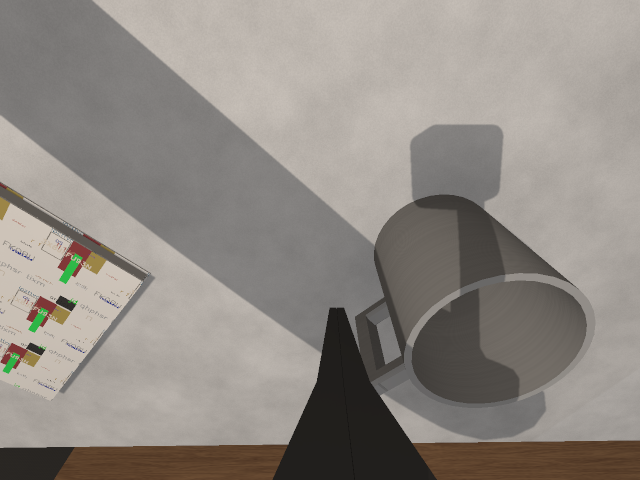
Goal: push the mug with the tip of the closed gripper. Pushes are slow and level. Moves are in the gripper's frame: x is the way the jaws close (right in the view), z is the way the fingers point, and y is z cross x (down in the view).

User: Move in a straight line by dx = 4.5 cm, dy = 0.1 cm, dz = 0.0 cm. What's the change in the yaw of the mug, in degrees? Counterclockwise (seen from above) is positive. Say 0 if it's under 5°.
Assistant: 0
